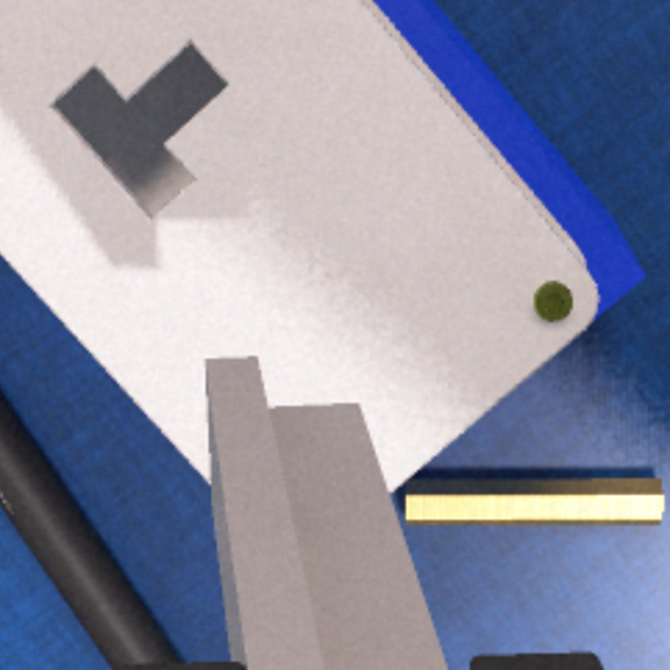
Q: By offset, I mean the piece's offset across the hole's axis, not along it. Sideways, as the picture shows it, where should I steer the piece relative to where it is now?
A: Further left
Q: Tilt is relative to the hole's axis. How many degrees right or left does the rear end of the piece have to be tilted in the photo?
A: 7° left.
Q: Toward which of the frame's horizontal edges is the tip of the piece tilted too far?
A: Toward the top edge
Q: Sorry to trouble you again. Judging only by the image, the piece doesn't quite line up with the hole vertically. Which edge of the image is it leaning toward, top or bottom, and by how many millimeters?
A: Bottom, 28.7 mm
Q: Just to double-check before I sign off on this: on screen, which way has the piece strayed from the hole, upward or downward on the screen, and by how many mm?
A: Downward, 28.7 mm
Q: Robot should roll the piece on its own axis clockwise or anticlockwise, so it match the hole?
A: anticlockwise
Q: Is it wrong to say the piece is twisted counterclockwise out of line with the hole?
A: Yes
